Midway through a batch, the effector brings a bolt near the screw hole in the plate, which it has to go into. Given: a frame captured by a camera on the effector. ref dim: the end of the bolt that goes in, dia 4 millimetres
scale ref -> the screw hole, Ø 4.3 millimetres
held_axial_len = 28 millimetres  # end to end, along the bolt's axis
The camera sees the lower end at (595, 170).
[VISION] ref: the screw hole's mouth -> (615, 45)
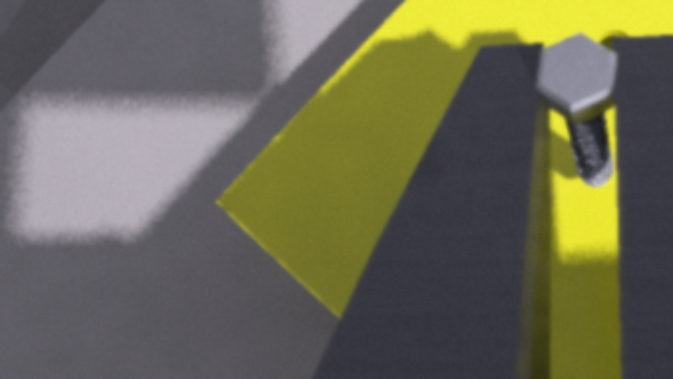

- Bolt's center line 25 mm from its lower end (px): (578, 82)
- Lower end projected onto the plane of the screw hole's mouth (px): (594, 182)
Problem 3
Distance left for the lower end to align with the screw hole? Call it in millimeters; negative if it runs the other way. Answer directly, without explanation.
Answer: -0.4
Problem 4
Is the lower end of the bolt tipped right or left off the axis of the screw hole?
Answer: Right
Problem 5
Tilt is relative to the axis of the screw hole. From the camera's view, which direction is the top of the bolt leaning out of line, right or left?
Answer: Left
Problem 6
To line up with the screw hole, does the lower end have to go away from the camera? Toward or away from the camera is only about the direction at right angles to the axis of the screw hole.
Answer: Yes
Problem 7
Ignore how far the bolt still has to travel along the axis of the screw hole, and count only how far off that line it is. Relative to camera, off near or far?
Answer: Near
